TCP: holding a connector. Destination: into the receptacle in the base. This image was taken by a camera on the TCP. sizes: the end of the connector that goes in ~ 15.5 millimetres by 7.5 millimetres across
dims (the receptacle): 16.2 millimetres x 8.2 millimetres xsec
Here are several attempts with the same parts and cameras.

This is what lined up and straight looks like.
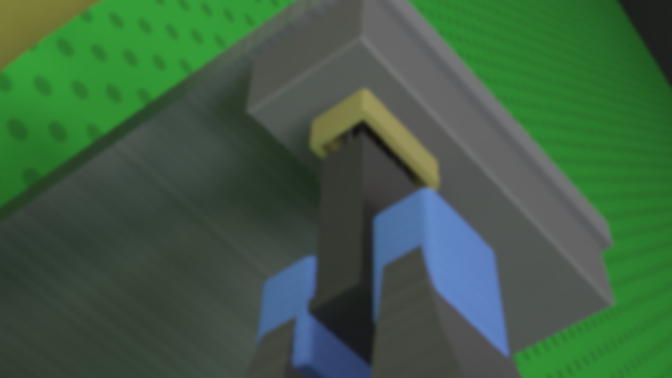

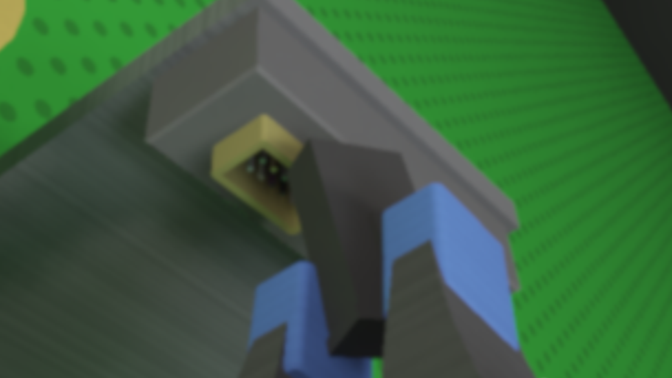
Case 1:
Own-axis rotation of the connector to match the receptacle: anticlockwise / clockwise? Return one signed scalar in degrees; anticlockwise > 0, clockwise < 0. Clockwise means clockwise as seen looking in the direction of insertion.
-23

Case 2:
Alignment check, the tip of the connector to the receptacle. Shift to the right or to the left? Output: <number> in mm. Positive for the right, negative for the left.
-10

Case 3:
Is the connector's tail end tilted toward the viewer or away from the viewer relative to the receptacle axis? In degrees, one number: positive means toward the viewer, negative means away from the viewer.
-5

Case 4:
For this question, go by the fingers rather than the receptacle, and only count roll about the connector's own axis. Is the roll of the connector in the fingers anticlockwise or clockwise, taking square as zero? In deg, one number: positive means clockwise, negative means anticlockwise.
-23

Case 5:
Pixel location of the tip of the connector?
(343, 160)

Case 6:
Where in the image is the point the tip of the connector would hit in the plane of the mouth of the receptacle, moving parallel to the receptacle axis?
(343, 152)

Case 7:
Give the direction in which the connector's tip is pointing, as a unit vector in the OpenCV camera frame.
[-0.26, -0.62, 0.74]

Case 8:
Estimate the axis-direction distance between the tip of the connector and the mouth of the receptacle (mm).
2

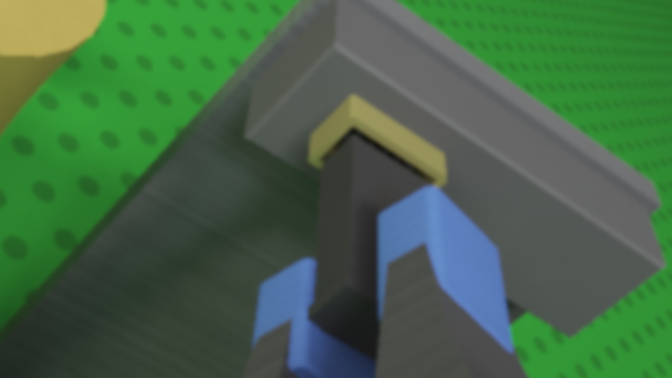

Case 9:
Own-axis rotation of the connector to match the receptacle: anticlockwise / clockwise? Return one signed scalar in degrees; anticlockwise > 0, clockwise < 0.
0

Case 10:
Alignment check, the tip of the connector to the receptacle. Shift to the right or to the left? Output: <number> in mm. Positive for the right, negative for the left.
0

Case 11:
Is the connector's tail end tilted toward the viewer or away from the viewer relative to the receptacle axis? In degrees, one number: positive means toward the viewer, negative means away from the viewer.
0

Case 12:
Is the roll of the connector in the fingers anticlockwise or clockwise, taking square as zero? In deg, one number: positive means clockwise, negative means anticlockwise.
-13

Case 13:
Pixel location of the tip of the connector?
(378, 175)

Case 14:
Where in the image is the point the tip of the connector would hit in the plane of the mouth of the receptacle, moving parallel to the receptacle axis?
(378, 169)

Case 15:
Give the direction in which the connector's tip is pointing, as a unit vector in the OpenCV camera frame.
[0.00, -0.48, 0.88]

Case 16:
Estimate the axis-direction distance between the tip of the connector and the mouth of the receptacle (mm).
1

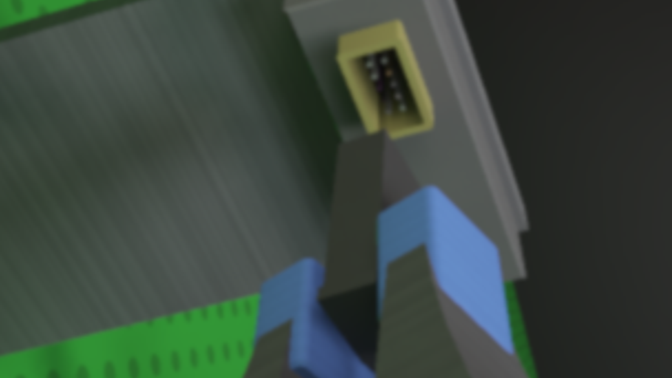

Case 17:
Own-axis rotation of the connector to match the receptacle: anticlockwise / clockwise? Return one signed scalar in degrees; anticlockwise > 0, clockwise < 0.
-8

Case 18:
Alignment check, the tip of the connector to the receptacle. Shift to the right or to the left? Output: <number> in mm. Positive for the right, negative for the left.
1

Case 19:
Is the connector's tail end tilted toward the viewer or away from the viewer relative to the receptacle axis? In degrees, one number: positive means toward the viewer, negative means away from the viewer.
-1

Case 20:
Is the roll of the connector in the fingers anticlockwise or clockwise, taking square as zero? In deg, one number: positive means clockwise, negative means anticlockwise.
12

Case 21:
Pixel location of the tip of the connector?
(385, 172)

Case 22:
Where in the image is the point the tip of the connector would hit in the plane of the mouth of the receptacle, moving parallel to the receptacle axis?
(383, 101)

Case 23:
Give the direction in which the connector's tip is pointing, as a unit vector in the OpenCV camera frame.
[0.05, -0.51, 0.86]

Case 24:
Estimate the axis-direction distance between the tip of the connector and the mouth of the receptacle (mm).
17

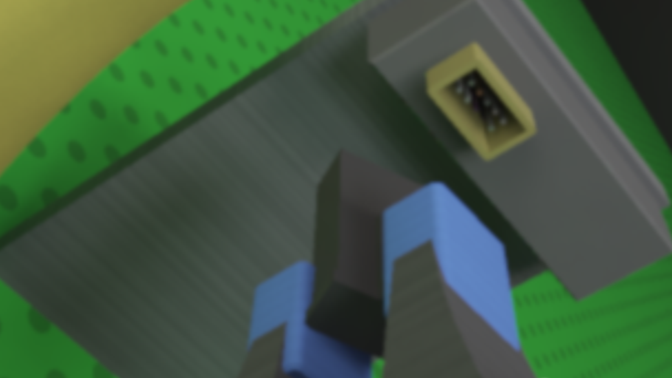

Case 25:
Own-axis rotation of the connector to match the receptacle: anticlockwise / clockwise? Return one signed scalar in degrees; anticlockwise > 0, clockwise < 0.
-25

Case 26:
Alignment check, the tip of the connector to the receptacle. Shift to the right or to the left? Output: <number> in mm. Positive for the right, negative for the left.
18

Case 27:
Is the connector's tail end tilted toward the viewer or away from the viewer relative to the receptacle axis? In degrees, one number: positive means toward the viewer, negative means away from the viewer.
3

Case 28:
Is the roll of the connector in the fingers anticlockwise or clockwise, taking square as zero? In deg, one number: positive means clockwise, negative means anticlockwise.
-23

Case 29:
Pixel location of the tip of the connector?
(374, 187)

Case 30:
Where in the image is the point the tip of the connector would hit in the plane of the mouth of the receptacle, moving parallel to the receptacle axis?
(373, 95)

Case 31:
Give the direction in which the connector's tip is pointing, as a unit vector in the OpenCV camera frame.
[-0.01, -0.39, 0.92]

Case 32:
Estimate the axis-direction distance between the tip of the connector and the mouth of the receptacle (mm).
24

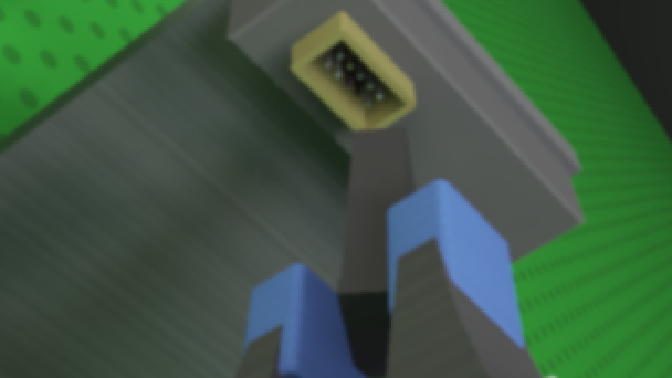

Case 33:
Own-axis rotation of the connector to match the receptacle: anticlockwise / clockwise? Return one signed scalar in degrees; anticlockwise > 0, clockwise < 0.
30

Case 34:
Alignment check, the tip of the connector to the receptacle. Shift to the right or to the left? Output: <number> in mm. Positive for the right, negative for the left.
-4

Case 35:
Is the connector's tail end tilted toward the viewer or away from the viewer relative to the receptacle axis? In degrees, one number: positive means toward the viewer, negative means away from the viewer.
-4

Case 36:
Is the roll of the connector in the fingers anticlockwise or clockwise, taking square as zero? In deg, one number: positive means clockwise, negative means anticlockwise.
30

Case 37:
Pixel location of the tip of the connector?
(386, 166)

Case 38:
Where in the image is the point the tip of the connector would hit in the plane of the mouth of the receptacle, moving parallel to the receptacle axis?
(381, 113)

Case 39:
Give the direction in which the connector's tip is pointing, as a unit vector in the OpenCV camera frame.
[0.05, -0.55, 0.83]

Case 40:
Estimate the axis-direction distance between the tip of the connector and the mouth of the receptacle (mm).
13

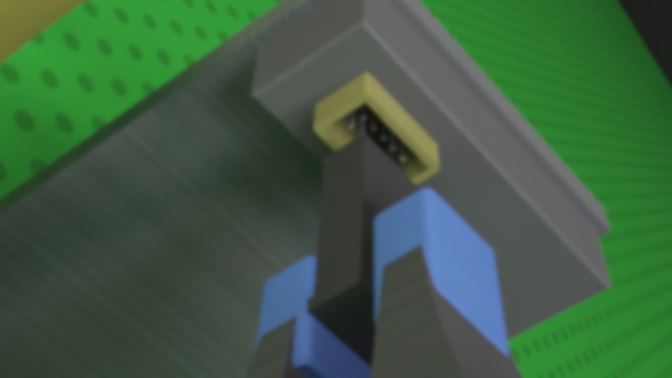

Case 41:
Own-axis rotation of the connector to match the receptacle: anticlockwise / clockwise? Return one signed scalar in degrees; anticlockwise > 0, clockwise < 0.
0

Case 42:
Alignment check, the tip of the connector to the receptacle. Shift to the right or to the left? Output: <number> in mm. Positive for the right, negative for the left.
0

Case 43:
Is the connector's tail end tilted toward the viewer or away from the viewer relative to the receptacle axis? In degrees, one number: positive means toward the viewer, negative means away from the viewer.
0

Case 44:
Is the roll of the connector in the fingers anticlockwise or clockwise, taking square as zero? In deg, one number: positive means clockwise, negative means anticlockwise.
0

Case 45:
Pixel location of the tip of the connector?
(377, 176)

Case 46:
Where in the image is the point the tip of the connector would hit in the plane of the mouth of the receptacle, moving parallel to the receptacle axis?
(376, 148)

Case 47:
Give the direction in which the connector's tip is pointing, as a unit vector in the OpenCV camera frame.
[0.01, -0.48, 0.88]

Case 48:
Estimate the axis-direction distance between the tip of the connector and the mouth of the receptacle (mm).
7

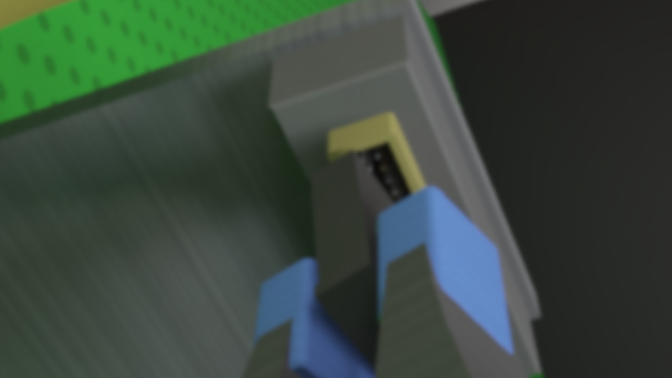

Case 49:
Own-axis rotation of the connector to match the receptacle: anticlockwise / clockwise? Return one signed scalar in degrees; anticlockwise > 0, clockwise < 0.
-12

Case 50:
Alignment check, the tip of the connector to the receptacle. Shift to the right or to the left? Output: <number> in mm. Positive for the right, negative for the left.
3

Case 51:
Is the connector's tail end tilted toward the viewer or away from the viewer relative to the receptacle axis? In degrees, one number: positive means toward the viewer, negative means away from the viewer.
8

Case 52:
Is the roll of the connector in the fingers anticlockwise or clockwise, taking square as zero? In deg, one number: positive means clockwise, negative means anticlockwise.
6

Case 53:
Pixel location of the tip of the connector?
(360, 197)

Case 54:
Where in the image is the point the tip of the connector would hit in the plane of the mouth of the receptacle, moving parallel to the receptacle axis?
(359, 188)

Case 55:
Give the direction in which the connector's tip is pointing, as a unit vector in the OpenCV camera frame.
[-0.09, -0.32, 0.94]

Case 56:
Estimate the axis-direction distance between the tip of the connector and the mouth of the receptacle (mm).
2
